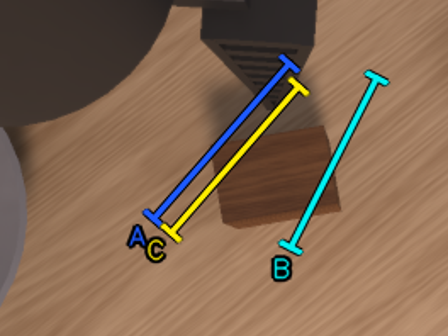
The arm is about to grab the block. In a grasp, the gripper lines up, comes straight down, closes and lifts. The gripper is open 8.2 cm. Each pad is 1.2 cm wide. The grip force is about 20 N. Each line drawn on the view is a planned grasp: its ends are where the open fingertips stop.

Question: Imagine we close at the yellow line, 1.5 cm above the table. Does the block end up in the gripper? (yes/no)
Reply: no
